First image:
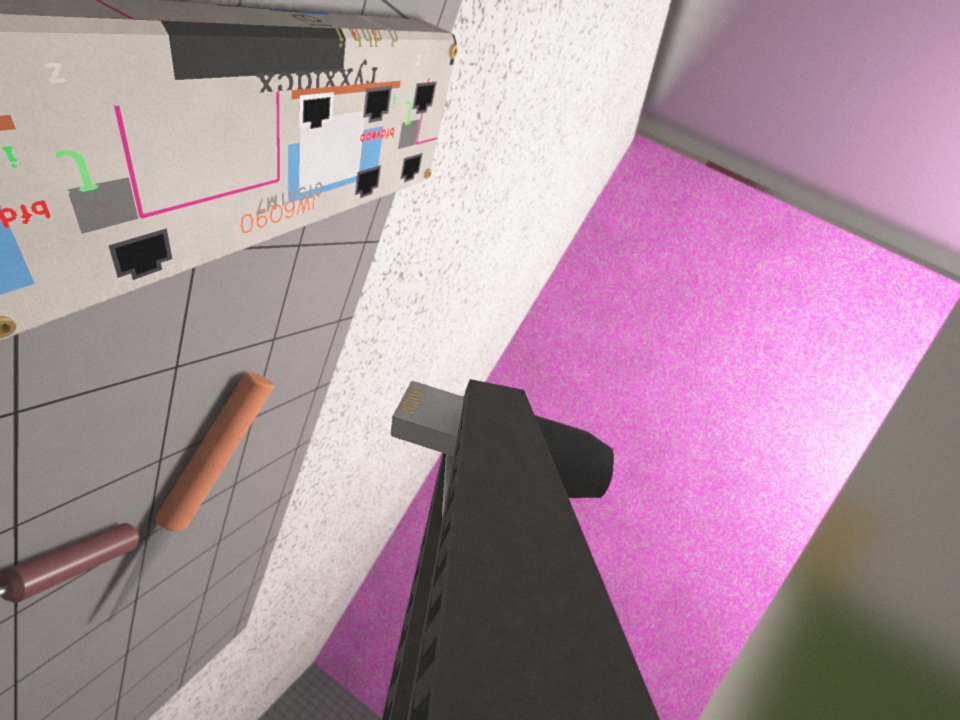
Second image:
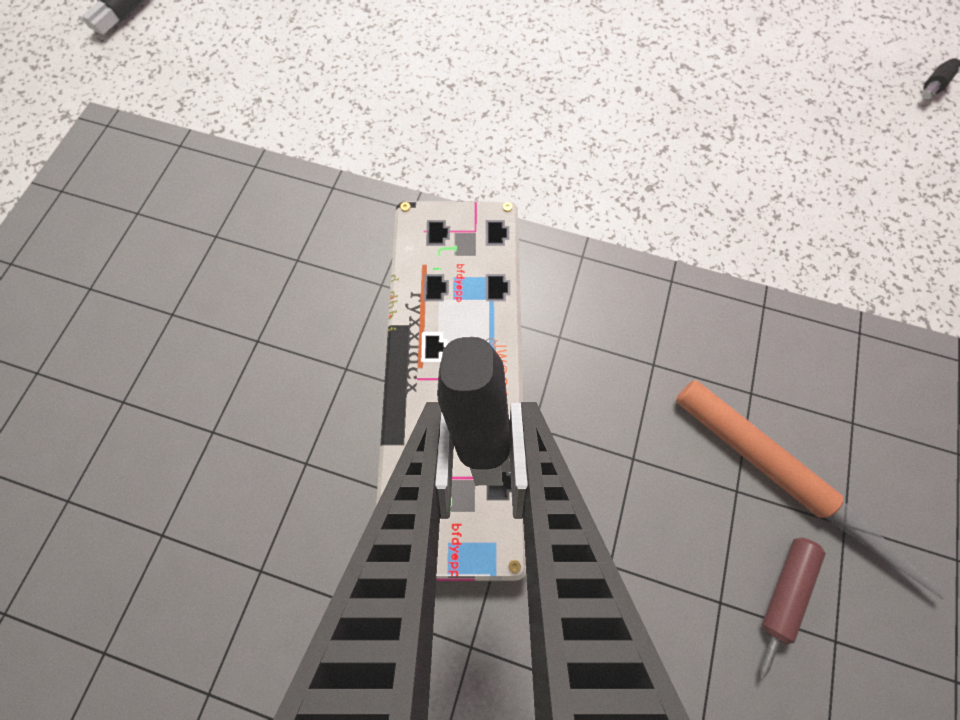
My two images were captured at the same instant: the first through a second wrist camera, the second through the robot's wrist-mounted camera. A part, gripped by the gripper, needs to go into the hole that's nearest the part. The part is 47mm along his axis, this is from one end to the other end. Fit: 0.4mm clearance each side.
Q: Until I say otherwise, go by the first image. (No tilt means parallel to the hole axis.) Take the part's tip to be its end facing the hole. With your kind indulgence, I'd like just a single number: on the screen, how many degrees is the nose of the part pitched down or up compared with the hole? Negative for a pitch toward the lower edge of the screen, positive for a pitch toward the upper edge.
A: -16°

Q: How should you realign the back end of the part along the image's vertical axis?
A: Tilt it down

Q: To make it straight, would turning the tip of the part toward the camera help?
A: No

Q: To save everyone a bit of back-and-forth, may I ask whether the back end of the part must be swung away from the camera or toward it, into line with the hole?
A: Toward

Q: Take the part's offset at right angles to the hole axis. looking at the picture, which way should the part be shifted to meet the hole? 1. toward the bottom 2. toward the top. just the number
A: 1

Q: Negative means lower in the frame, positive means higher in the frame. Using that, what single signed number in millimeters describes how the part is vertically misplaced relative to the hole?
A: +3.4 mm

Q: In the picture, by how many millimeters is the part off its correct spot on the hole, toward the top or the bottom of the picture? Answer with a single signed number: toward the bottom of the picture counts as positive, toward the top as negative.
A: -3.4 mm

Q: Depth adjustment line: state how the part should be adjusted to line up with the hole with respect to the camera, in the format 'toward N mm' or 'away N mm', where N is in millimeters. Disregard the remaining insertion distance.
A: away 3.7 mm

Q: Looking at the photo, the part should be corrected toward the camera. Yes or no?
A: No
